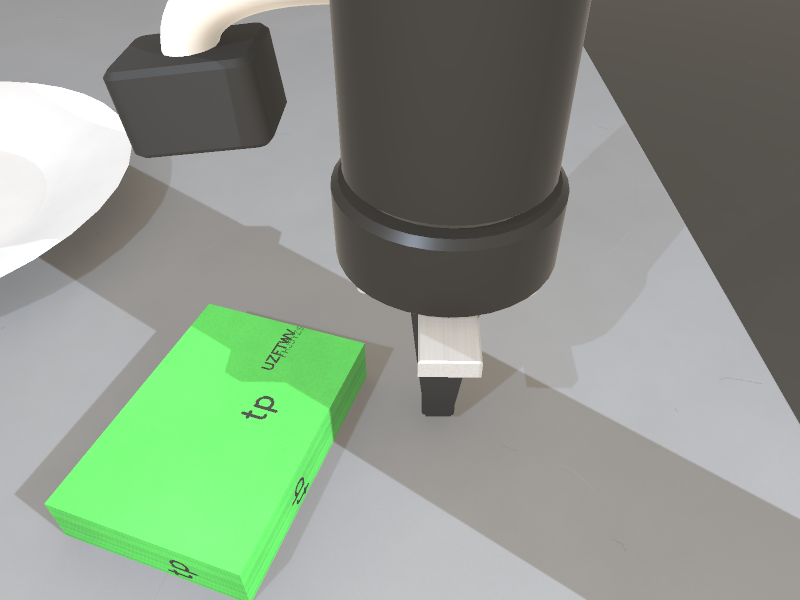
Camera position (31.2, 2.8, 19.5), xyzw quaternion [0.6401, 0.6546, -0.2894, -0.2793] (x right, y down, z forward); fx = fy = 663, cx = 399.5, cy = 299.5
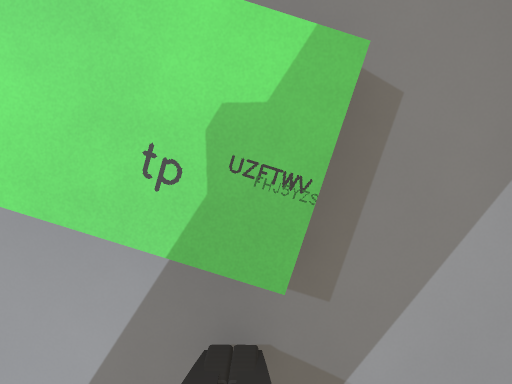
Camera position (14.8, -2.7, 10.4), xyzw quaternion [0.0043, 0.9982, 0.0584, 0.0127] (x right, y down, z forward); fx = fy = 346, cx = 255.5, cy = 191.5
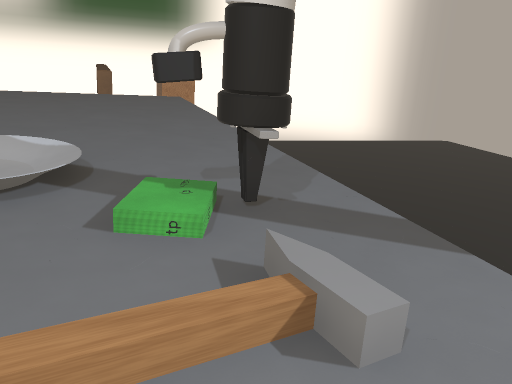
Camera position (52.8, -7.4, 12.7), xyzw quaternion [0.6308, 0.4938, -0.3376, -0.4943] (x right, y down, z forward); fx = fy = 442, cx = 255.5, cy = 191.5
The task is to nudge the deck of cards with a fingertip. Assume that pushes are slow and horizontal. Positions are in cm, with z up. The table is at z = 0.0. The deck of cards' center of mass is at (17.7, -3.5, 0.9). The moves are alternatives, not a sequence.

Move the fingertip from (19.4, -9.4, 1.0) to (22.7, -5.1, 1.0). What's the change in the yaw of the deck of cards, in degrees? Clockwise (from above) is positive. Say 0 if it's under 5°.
-34

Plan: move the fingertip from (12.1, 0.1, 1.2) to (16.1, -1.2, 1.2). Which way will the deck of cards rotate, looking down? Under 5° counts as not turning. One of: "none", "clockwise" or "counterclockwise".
clockwise

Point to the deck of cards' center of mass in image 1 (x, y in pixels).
(226, 431)

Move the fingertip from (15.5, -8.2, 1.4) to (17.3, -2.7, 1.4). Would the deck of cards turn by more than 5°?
Yes.

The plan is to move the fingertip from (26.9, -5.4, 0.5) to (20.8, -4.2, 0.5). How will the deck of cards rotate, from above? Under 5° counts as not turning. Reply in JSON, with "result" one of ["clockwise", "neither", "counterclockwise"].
{"result": "neither"}

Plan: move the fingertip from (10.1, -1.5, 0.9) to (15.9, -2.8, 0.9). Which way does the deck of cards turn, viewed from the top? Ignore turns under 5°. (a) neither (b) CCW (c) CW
a

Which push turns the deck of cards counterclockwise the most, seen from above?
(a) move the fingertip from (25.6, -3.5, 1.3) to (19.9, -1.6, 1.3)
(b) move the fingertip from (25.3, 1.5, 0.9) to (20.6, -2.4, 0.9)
(a)
